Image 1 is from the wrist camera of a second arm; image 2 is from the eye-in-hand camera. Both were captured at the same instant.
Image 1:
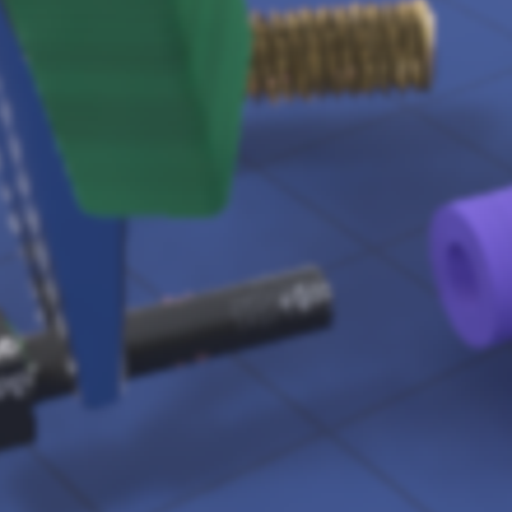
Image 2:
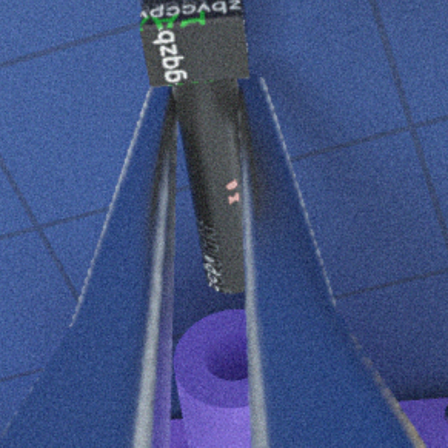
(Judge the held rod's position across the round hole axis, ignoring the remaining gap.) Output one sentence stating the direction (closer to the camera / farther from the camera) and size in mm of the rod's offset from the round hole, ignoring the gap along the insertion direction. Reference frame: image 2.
The rod is 2.0 mm closer to the camera.
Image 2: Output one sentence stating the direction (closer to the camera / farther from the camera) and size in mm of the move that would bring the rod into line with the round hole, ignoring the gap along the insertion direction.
Move it 2.0 mm farther from the camera.
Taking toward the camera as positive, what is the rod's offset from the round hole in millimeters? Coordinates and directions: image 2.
2.0 mm
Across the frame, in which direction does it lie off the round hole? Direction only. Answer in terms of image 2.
right
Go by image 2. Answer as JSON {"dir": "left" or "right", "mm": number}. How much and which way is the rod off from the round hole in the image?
{"dir": "right", "mm": 2.1}
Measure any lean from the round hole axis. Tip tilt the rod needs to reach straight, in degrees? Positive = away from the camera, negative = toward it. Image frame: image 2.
-2°
